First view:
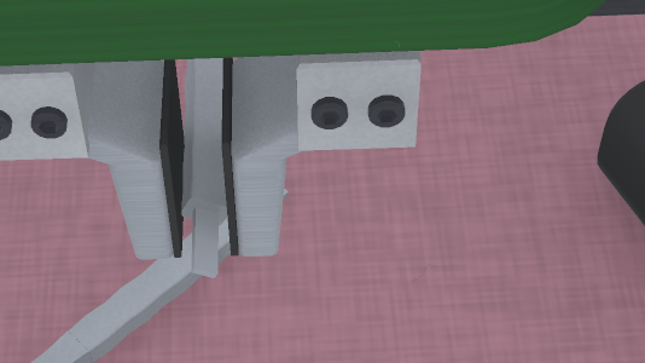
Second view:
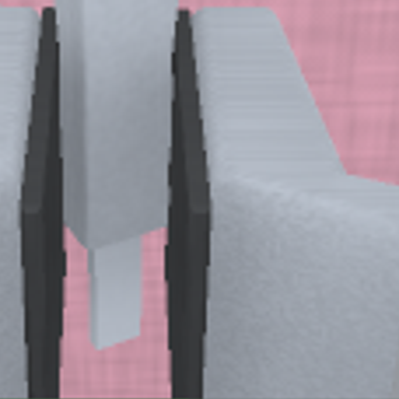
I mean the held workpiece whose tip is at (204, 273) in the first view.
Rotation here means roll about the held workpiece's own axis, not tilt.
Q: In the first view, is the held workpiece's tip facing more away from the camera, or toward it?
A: toward
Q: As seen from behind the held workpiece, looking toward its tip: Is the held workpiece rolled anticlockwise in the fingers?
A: yes
